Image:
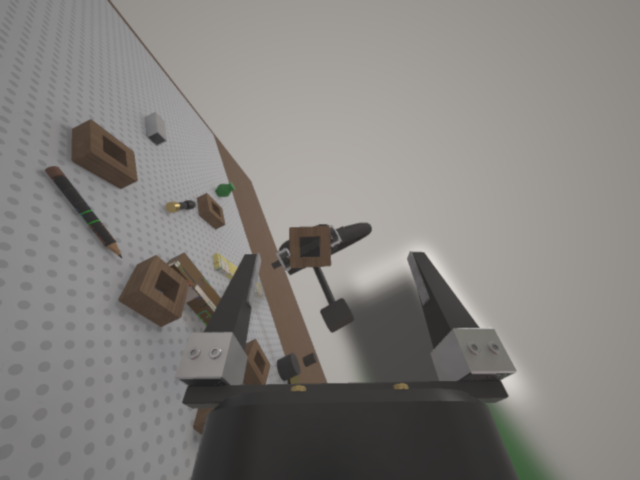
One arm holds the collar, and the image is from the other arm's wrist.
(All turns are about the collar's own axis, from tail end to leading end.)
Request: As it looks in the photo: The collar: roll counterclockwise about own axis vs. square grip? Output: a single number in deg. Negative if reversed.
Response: -25
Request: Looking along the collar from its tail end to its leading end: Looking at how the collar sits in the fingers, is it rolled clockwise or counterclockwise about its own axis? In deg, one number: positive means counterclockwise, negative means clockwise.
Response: +25
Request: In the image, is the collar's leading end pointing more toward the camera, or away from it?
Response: toward
